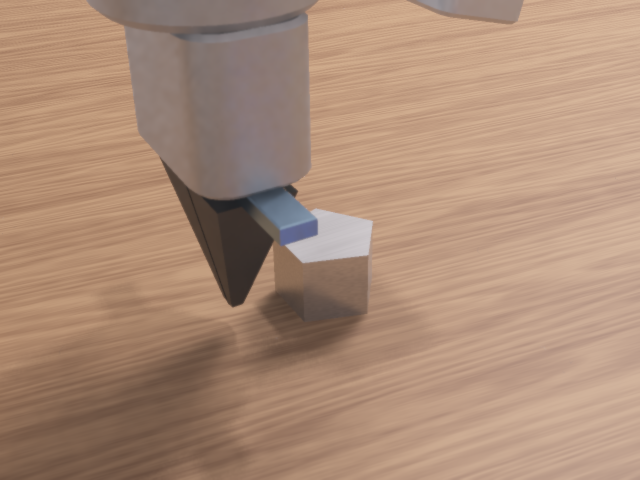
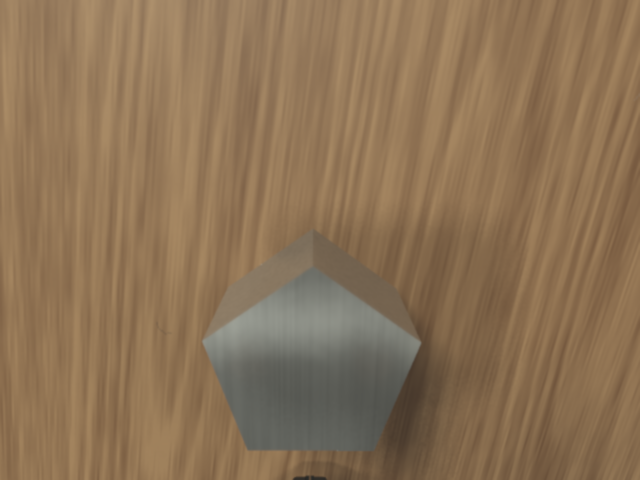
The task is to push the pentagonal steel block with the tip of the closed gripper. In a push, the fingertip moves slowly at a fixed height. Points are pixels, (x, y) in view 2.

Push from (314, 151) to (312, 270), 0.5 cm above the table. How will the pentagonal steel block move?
It slides along with almost no turn.
